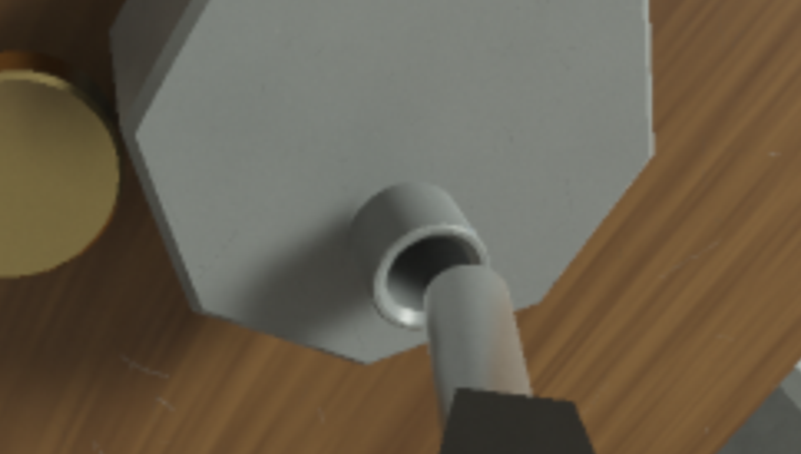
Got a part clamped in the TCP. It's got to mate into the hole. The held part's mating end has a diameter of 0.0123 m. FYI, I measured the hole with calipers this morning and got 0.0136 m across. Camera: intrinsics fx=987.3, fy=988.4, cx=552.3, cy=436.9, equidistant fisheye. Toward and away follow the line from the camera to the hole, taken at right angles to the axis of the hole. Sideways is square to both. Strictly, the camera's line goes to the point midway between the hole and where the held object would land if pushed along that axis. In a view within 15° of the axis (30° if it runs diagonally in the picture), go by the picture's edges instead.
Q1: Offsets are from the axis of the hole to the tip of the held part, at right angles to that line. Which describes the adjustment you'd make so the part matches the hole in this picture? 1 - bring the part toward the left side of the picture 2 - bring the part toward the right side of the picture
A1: 1
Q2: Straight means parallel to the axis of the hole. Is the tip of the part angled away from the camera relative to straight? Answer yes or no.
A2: yes
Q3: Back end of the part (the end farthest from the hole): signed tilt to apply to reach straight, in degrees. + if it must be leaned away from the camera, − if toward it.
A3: 6°
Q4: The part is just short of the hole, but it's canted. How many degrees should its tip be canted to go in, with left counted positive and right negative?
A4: +13°
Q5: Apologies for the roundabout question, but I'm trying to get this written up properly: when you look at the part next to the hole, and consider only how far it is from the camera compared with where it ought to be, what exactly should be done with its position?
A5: Move it farther from the camera
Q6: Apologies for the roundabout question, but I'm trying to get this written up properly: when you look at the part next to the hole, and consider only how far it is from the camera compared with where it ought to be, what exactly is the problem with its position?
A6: It's too close to the camera
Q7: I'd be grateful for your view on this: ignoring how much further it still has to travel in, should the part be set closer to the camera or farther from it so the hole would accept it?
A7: farther
